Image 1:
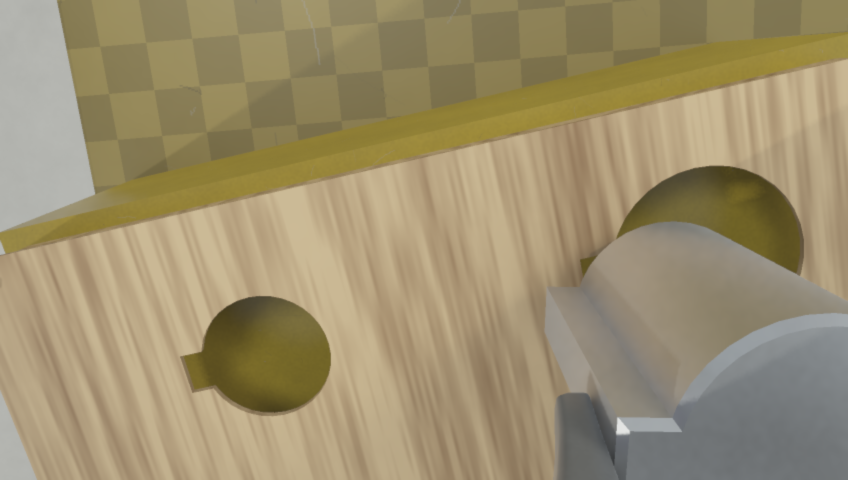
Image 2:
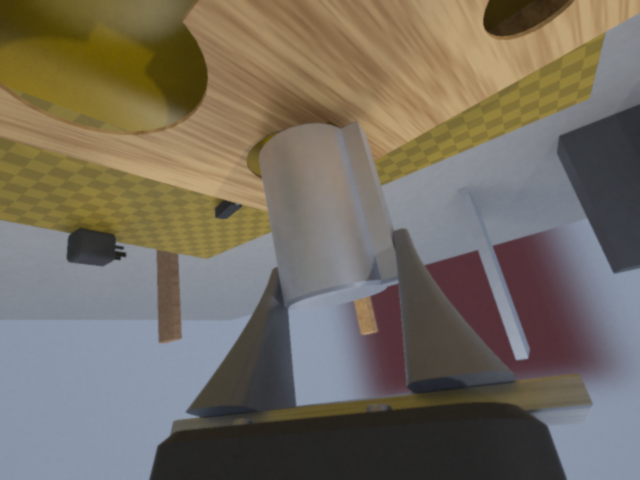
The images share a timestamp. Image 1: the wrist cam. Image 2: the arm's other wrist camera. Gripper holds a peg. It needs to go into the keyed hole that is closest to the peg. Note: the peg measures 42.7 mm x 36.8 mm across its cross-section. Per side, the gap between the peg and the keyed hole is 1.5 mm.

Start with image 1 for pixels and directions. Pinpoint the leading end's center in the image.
(664, 309)
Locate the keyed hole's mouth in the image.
(707, 260)
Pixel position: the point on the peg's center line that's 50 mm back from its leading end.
(781, 424)
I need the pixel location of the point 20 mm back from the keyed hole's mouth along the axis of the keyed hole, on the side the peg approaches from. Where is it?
(750, 290)
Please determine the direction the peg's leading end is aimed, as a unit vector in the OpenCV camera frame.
[0.02, -0.21, 0.98]
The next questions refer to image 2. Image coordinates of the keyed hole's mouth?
(292, 158)
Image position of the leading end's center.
(304, 151)
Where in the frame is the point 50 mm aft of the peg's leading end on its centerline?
(331, 271)
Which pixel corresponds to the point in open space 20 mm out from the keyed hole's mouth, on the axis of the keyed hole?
(299, 199)
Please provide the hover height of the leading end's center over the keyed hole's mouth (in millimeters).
5 mm
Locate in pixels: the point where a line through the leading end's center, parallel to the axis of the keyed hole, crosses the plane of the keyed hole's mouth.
(302, 140)
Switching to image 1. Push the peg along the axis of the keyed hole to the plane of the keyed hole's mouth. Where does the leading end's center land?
(656, 300)
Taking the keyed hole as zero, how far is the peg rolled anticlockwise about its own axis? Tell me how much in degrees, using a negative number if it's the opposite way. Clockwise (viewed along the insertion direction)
-14
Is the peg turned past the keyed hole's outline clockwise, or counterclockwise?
clockwise
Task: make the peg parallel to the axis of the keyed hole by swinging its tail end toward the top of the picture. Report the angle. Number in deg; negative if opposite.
-2
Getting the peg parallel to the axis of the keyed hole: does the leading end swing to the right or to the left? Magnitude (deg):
left, 1°
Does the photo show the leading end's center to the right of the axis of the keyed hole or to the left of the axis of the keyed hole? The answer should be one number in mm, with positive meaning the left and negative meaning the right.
10
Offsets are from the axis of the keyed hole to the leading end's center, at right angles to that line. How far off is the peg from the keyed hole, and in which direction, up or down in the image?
9 mm down
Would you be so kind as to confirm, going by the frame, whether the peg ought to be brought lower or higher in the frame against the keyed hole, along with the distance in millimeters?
Higher, 9 mm
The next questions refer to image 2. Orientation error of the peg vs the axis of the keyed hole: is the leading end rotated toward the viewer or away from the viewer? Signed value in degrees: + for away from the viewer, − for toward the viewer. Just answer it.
-1
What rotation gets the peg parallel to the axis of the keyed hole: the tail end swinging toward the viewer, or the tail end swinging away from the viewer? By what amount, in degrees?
toward, 1°
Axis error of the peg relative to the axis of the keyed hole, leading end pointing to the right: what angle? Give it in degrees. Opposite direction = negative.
-2
